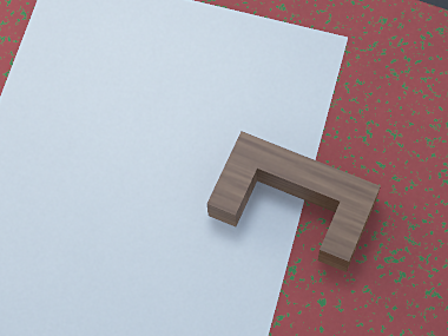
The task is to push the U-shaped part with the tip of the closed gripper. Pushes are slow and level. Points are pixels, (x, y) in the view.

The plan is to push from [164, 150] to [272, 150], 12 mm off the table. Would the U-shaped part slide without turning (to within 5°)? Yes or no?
No
